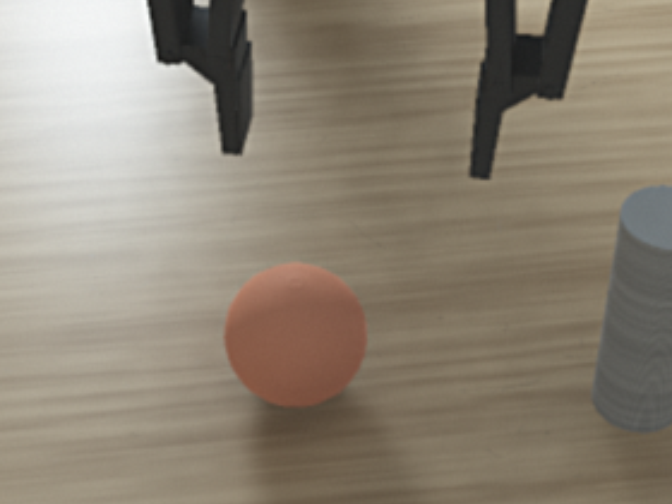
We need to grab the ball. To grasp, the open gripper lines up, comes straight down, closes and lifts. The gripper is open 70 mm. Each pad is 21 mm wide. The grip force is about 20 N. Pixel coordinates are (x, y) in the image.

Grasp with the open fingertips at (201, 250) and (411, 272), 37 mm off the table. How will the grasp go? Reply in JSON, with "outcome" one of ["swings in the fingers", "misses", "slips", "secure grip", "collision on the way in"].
{"outcome": "slips"}
